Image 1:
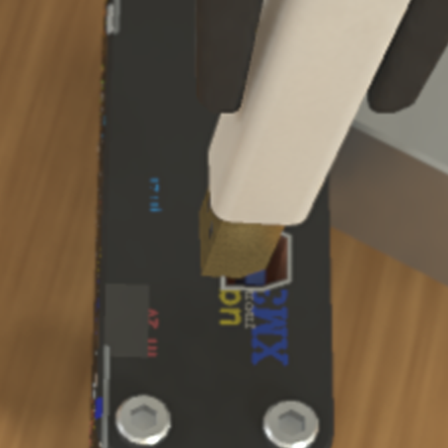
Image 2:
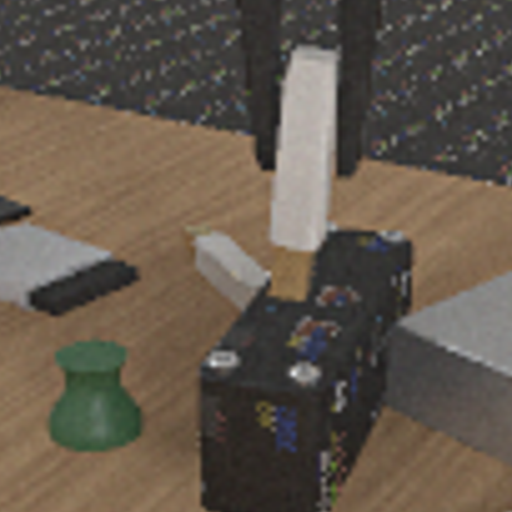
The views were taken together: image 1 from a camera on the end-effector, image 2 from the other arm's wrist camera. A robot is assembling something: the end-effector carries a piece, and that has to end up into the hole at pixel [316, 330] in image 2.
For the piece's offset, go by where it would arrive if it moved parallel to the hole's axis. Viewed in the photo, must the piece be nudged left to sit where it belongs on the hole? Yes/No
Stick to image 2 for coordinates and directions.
No
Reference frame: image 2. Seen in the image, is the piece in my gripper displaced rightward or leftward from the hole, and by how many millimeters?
Leftward, 5.7 mm
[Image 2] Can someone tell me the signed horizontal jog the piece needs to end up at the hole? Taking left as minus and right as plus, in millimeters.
+5.7 mm
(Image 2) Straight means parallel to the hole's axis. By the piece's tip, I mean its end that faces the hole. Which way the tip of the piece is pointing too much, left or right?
It points too much to the left.
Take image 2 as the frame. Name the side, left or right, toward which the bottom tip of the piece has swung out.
left
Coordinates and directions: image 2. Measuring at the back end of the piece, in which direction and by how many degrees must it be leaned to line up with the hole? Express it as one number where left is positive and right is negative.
+5°
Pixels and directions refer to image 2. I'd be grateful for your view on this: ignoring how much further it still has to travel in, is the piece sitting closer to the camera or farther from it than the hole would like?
closer
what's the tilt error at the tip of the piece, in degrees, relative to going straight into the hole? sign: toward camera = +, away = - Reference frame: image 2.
-2°
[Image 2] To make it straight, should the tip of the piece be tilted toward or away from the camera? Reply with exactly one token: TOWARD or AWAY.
TOWARD
